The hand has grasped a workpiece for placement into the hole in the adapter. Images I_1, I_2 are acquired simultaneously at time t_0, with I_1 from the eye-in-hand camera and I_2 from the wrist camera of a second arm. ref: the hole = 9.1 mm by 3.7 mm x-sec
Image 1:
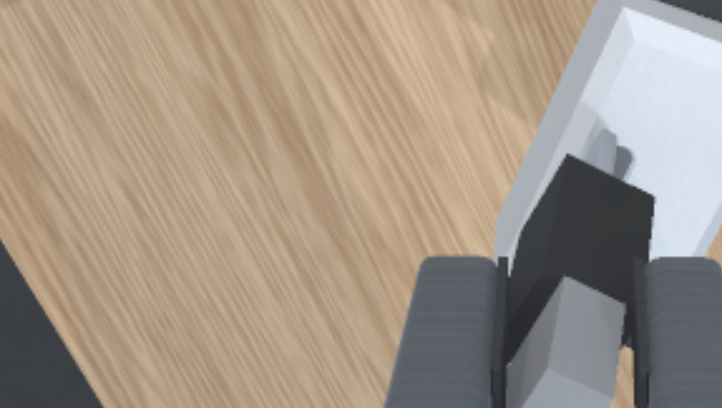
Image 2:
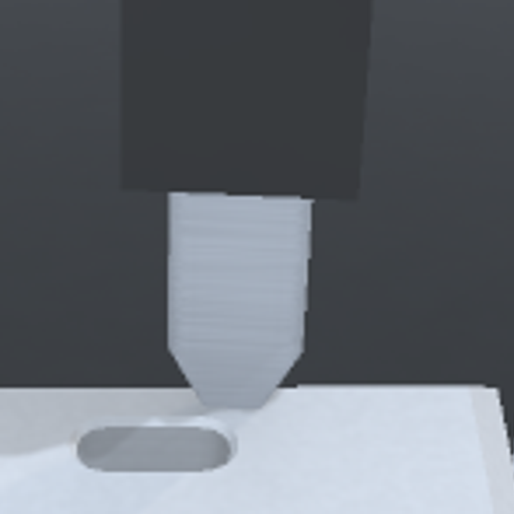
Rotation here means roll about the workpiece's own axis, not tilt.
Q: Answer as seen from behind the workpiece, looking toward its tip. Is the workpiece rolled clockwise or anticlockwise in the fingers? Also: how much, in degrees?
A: clockwise, 26 deg
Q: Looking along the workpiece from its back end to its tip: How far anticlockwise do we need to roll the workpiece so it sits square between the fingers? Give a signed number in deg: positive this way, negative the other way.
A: 26
